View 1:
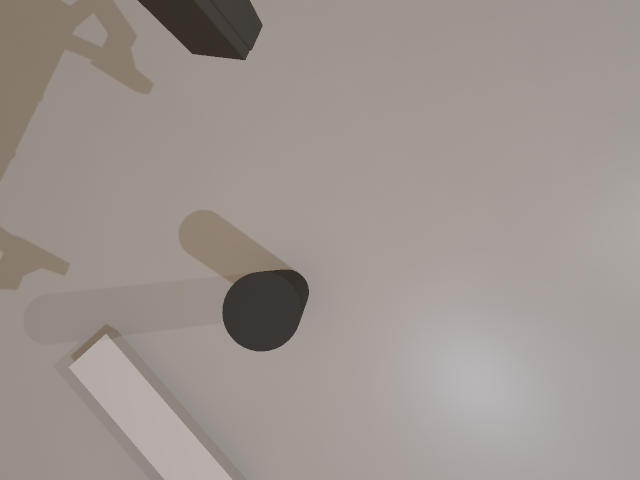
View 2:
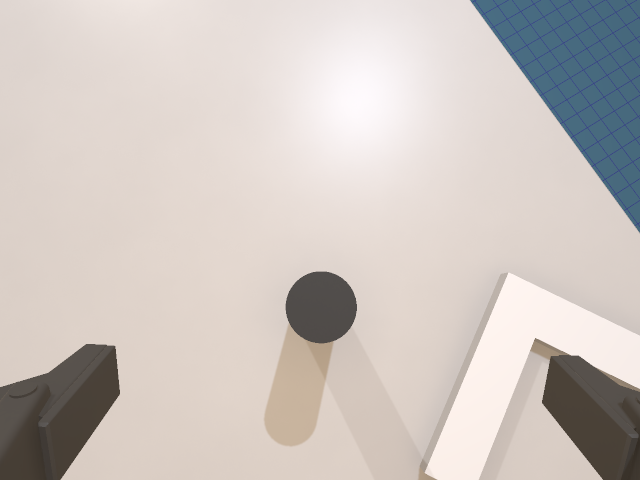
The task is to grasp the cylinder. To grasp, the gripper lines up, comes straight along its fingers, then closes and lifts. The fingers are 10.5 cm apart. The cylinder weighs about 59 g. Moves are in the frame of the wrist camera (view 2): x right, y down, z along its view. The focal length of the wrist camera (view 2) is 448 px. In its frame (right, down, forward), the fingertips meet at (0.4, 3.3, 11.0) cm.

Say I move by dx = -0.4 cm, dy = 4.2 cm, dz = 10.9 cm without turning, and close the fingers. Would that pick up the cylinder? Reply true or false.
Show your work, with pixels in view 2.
Open fingertips: (210, 391) and (425, 396)
Their height above the table: 5.6 cm
Way in: clear.
Between the pads: nothing. They close 2.3 cm to the side of it.
Answer: false

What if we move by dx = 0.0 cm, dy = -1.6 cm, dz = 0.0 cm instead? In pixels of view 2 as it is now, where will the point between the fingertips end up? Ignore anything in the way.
(334, 311)

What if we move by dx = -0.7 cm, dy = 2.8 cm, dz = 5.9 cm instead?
(311, 400)

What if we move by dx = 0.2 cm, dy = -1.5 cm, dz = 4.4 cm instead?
(335, 291)

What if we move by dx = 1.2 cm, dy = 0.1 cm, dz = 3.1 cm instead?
(368, 348)

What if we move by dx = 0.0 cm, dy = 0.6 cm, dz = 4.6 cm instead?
(330, 352)

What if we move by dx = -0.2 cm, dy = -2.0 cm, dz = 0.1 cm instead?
(327, 291)
